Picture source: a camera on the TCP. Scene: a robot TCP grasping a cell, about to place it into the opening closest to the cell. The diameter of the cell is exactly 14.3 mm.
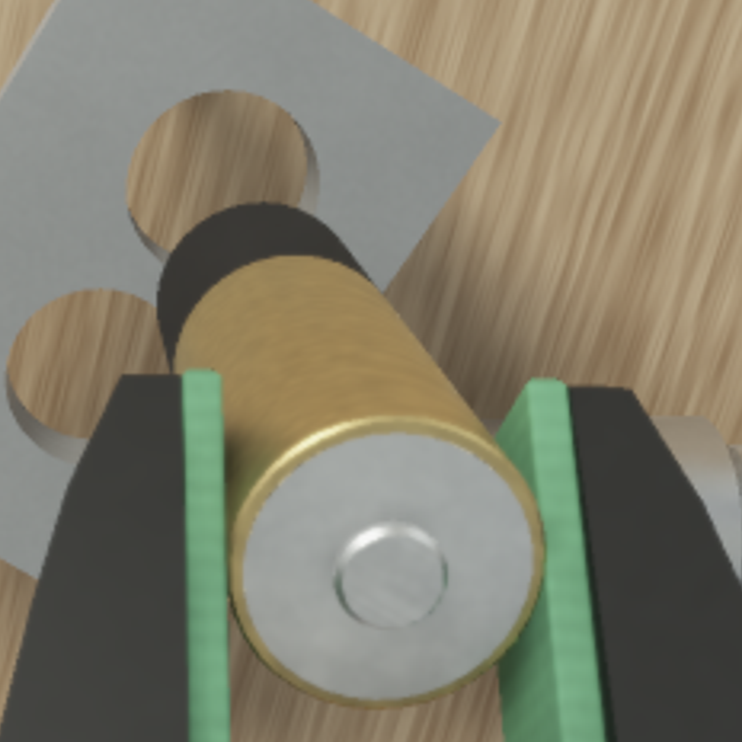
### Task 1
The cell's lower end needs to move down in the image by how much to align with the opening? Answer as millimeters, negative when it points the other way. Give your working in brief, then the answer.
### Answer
Tip at (256, 301), opening at (222, 187)
Gap along the axis ≈ 21.2 mm
Pushed straight in, it lands at (227, 239)
Its miss has a component of 51.1 px down in the image
Scale that way ≈ 12.18 px/mm
Offset = 51.1 / 12.18 = 4.2 mm
=> -4.2
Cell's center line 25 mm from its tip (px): (307, 405)
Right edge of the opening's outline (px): (319, 188)
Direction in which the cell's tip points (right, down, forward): [0.03, -0.33, 0.94]
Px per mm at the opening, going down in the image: 12.3
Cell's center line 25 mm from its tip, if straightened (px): (306, 405)
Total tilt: 0°
